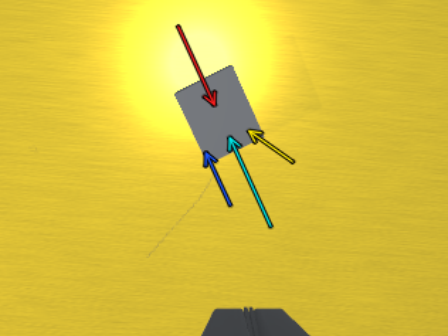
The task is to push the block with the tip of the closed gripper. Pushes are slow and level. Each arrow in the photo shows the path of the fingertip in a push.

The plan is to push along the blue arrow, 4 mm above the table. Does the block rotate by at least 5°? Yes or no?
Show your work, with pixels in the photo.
The push goes from (230, 205) to (205, 153).
In the photo, it goes mostly up.
The center of mass is at (219, 114).
The push's line passes left of the center of mass.
Pushing up, left of the center of mass, turns it clockwise.
Answer: Yes
